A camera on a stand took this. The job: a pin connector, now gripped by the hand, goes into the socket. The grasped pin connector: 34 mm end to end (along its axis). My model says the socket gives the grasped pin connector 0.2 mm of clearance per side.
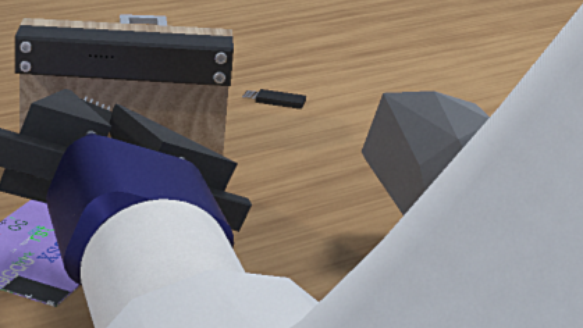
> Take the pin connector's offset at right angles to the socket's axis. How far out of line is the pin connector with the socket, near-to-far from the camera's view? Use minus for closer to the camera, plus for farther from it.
-2 mm
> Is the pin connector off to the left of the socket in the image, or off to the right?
It's off to the right.
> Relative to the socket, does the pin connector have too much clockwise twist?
Yes.
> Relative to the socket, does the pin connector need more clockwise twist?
No.
